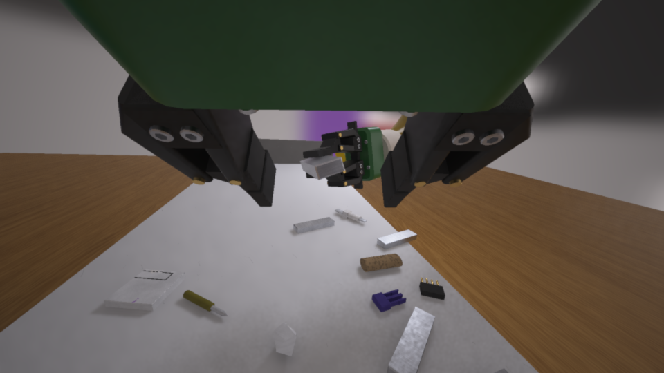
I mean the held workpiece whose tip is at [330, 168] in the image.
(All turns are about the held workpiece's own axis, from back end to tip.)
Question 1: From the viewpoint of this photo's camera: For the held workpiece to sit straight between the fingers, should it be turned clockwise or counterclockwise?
clockwise
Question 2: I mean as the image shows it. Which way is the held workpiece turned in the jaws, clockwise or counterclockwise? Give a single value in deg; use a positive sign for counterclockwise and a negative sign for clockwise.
+10.1
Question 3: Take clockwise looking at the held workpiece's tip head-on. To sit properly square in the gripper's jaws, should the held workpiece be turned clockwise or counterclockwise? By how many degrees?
10.1 degrees clockwise
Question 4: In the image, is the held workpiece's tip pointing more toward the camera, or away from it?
toward
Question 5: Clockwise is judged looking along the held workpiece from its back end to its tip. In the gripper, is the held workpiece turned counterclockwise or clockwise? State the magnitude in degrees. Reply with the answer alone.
10.1 degrees clockwise
